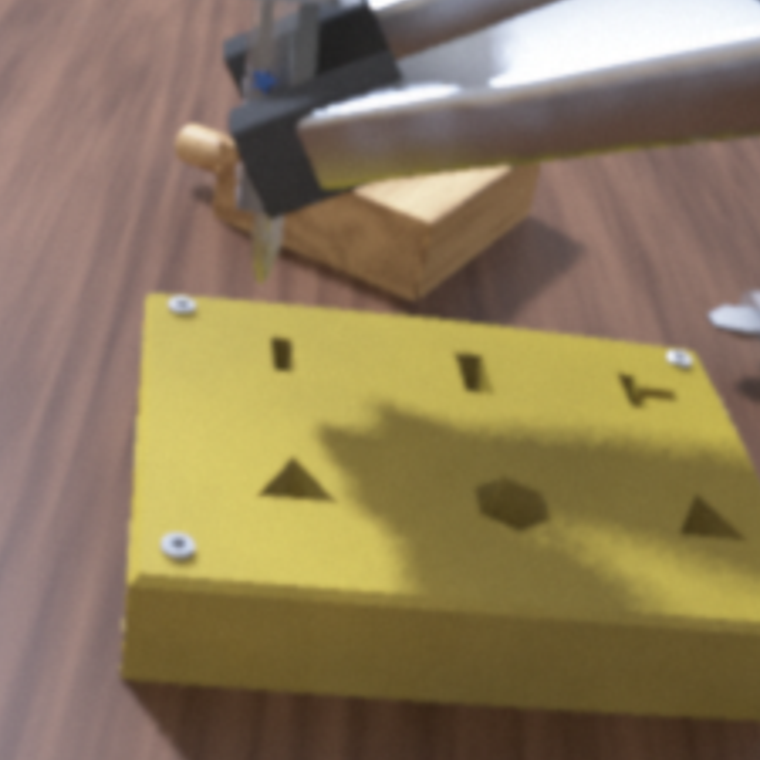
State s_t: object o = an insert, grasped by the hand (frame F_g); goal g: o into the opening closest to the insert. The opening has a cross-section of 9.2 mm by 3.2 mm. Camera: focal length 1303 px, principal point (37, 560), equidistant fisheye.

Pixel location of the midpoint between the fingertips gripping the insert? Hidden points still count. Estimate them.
(244, 124)

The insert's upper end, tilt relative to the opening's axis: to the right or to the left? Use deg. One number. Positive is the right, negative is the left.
-2.0

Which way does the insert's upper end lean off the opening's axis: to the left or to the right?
left

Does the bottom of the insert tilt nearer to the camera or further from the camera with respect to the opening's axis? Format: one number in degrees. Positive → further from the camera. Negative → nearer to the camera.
-12.5

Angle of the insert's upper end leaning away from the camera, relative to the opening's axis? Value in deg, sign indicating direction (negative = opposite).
12.5

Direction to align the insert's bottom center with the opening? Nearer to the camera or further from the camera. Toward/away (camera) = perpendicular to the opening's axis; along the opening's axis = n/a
further

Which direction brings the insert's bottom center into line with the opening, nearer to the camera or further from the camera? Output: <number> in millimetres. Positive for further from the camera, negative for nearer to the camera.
6

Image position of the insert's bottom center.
(263, 279)

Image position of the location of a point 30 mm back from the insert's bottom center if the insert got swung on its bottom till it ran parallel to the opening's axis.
(288, 75)

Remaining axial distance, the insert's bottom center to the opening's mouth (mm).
15 mm

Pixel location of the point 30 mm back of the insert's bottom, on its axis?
(282, 62)

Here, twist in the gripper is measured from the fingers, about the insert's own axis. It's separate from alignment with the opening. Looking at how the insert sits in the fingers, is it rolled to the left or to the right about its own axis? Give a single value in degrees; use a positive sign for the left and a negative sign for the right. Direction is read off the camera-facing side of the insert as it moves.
18.9

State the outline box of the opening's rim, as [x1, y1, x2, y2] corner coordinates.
[270, 336, 296, 372]

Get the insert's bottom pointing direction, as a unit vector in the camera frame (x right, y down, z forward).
[-0.03, 0.87, 0.49]

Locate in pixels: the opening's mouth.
(283, 354)

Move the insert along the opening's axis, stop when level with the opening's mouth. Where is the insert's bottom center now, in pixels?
(250, 371)

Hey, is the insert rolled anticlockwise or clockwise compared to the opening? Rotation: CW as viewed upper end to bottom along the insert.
clockwise
